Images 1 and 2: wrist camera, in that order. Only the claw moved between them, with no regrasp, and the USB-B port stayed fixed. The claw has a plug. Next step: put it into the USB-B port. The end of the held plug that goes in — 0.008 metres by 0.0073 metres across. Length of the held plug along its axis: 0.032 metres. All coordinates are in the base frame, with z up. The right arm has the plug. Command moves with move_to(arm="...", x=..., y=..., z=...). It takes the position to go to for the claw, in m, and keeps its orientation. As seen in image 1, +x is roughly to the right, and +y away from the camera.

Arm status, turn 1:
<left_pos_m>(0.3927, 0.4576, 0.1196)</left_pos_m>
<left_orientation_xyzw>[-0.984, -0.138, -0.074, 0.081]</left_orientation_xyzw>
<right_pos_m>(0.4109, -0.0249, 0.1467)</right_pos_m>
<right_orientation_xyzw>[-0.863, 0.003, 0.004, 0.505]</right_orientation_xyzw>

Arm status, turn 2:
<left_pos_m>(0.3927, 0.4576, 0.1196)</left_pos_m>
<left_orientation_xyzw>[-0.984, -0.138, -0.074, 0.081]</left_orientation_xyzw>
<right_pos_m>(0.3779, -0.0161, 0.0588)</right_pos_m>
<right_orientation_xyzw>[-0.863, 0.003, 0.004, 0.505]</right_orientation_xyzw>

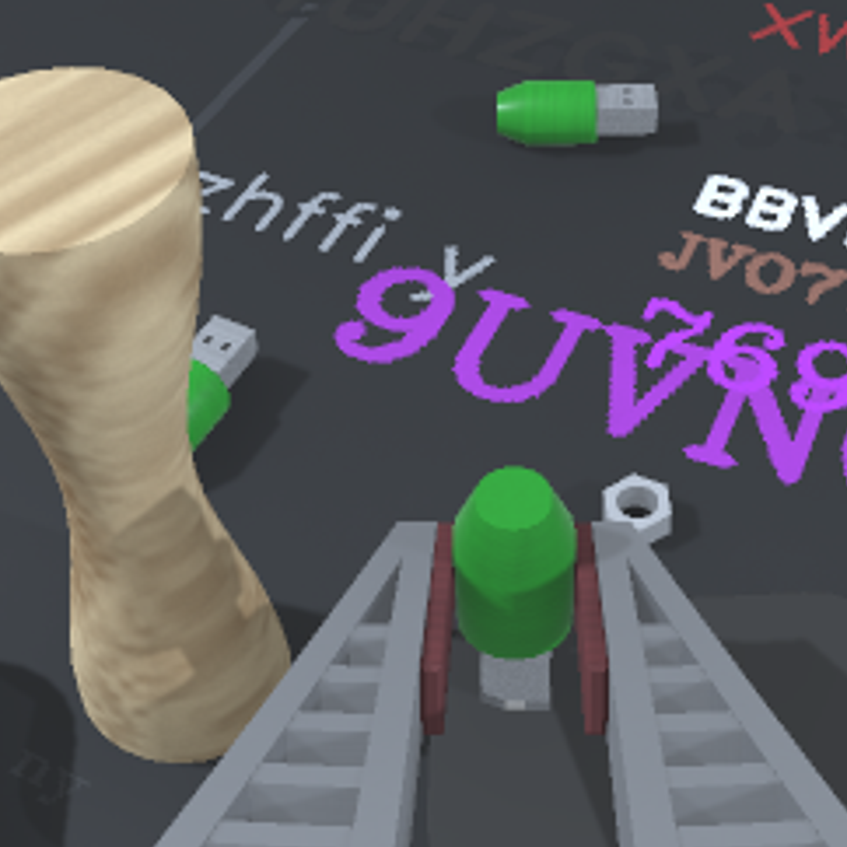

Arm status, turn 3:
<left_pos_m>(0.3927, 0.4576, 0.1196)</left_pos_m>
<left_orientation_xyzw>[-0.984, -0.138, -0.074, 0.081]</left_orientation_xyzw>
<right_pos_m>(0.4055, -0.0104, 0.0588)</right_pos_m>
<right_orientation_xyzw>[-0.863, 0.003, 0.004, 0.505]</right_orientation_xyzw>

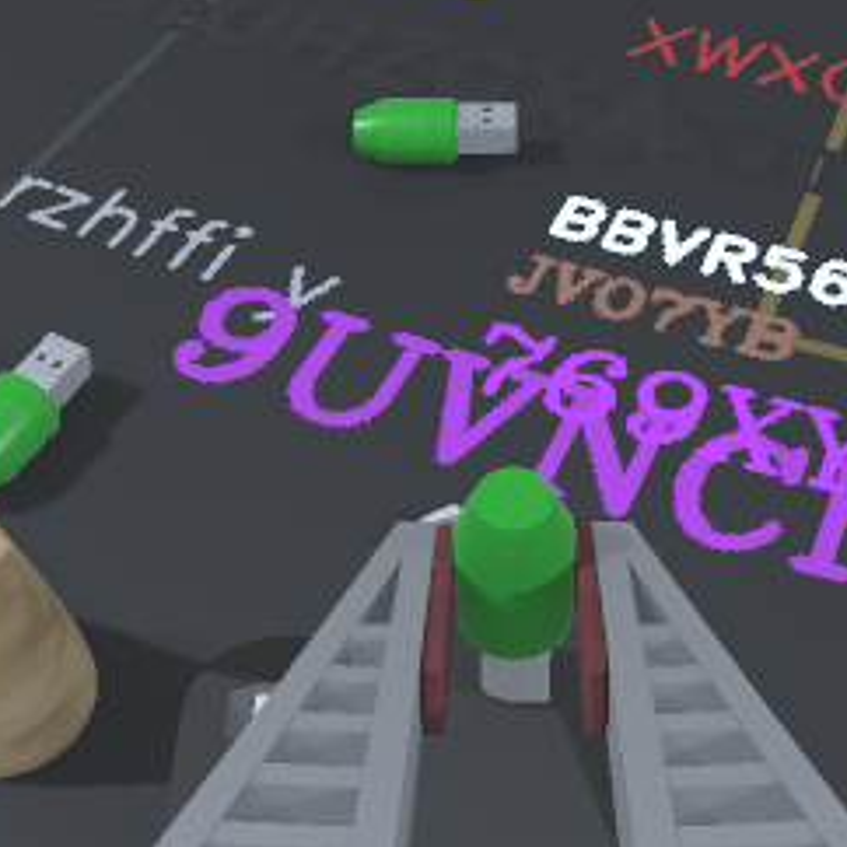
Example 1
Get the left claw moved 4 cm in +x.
move_to(arm="left", x=0.4327, y=0.4576, z=0.1196)

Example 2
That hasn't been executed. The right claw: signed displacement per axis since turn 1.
(-0.0054, 0.0145, -0.0879)

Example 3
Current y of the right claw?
-0.0104
